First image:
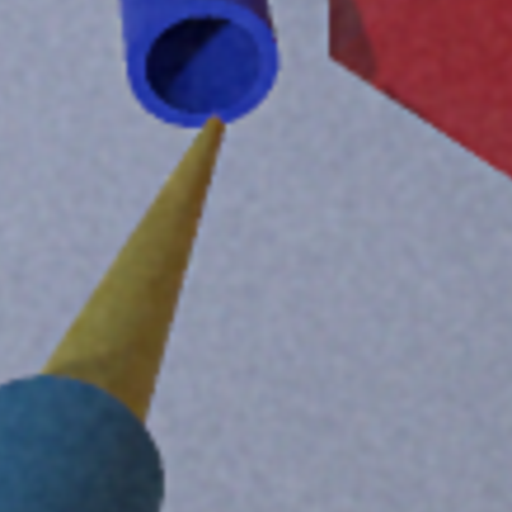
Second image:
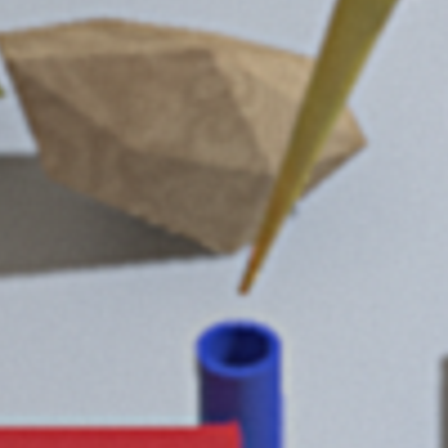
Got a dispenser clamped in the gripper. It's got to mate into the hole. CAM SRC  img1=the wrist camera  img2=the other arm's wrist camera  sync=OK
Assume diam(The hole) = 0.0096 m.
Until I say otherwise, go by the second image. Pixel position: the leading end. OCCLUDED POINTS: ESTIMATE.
(242, 292)
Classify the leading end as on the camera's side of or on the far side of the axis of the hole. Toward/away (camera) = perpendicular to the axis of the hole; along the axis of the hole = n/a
Camera's side
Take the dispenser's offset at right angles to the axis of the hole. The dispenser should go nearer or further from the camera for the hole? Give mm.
Further, 1 mm.
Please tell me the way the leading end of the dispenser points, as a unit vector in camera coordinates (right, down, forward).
[-0.27, 0.78, 0.56]
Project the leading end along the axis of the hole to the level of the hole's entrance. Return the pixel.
(244, 350)
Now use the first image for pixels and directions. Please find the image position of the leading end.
(215, 126)
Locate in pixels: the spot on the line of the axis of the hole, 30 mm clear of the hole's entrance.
(238, 292)
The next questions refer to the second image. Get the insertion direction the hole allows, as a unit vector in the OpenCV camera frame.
[0.07, 0.81, 0.58]
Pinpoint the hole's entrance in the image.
(238, 346)
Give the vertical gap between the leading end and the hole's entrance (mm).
11
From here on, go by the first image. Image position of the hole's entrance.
(202, 65)
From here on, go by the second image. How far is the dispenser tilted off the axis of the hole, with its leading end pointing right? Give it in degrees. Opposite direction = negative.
-19.5
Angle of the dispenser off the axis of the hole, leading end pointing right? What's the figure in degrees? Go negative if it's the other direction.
-19.5
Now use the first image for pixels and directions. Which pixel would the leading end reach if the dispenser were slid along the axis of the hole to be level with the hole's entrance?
(203, 53)
